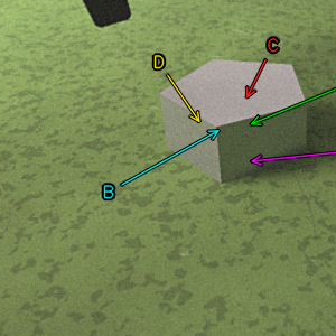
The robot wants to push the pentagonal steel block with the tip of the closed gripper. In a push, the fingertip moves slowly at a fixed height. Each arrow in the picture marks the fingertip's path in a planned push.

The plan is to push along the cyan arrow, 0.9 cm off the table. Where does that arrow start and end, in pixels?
From (121, 184) to (218, 130)

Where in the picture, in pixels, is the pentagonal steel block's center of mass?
(239, 114)

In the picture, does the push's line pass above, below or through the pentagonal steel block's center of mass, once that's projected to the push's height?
Through it

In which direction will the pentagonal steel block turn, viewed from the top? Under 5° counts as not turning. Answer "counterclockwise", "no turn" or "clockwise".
no turn
